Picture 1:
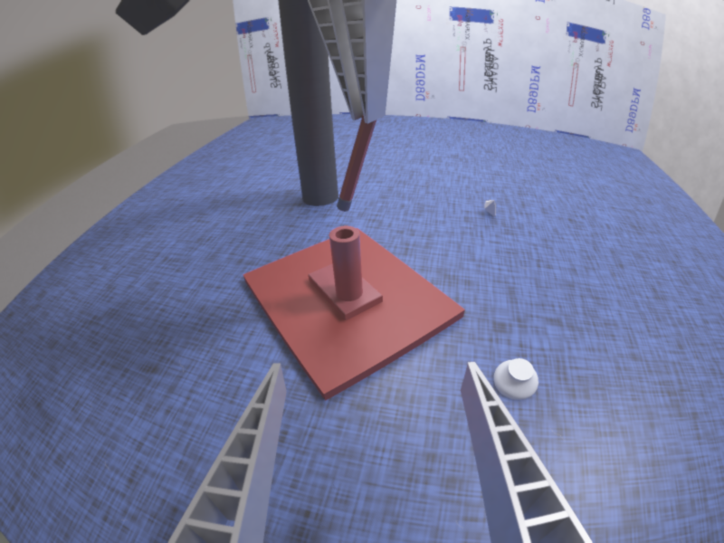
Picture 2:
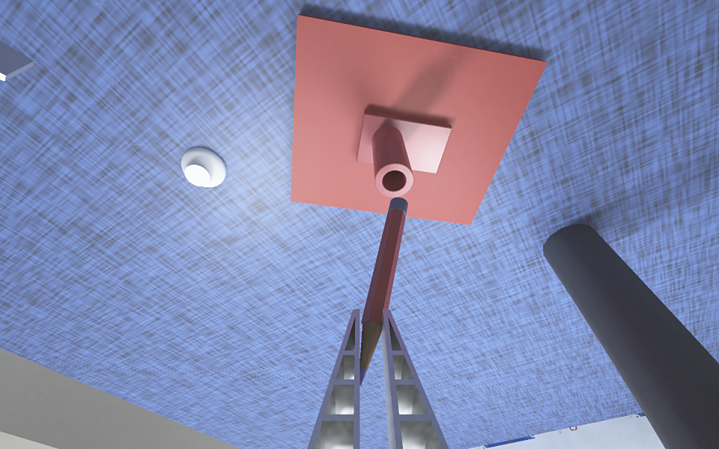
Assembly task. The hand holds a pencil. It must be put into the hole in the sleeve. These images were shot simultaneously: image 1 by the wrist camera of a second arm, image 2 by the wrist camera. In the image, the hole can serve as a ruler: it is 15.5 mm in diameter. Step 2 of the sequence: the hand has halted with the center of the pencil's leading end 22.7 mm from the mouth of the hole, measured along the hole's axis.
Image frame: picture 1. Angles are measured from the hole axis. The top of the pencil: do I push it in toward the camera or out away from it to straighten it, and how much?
Out away from the camera, 3 degrees
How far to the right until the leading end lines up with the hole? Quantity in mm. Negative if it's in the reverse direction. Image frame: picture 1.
-1
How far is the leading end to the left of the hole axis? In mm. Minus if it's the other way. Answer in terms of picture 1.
-1
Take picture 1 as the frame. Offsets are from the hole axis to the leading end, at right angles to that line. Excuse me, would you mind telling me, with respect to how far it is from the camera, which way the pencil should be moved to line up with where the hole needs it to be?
Nearer the camera
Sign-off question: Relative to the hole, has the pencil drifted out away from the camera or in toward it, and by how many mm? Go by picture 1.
Out away from the camera, 2 mm
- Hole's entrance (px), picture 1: [344, 233]
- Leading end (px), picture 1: [342, 208]
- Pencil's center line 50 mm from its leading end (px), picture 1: [359, 152]
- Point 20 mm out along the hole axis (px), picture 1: [342, 212]
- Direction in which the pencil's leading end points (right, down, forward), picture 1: [-0.27, 0.74, 0.62]
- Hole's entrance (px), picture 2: [394, 181]
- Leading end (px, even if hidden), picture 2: [399, 202]
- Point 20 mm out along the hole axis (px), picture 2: [397, 197]
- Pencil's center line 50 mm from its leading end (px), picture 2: [384, 272]
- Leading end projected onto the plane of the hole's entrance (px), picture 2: [395, 183]
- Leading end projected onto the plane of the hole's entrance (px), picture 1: [344, 232]
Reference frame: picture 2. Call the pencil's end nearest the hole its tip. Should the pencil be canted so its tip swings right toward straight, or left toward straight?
Left
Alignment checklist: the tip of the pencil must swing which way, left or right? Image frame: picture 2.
left
